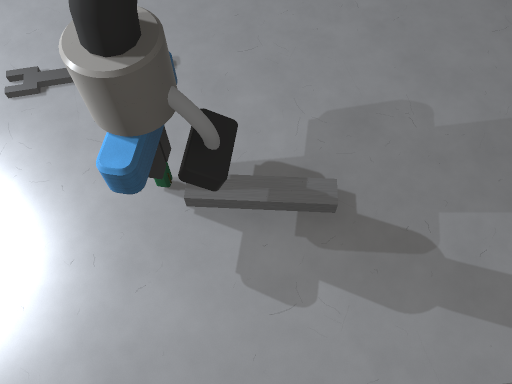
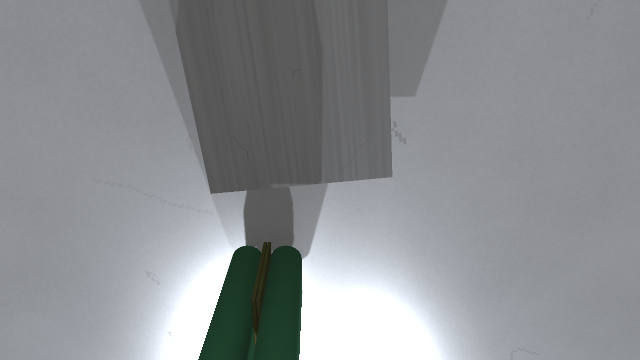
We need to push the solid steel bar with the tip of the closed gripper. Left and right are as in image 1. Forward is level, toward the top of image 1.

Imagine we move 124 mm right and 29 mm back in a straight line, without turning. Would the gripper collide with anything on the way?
Yes.
